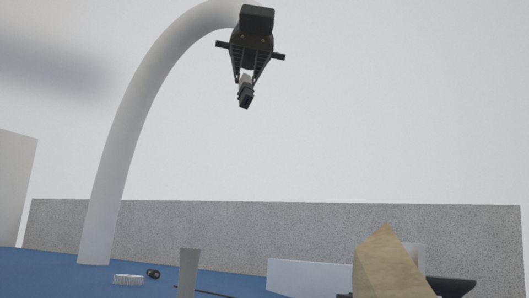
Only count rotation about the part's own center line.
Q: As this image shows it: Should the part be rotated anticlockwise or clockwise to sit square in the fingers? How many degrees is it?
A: 15.4° anticlockwise
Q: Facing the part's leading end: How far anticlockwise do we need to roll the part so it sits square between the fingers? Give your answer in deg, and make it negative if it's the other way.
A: 15.4
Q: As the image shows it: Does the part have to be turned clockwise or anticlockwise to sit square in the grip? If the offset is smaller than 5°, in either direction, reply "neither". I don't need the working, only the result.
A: Anticlockwise
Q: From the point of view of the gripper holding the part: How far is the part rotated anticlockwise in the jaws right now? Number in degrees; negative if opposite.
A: 15.4
